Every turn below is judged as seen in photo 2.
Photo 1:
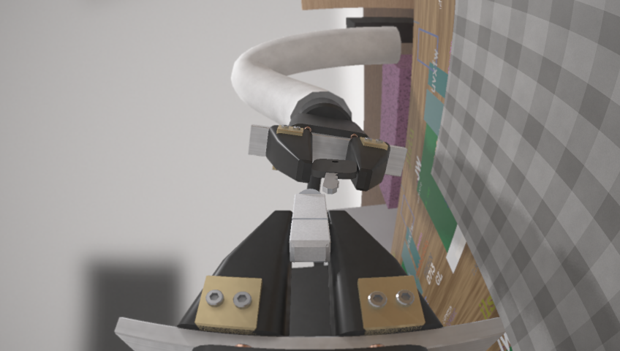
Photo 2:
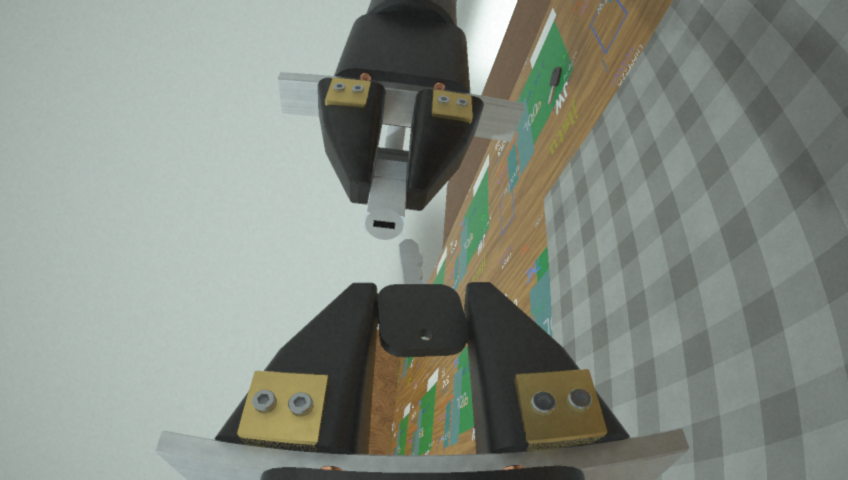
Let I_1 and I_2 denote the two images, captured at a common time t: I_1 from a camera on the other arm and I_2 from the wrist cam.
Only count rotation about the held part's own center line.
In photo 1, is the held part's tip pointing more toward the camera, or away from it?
toward
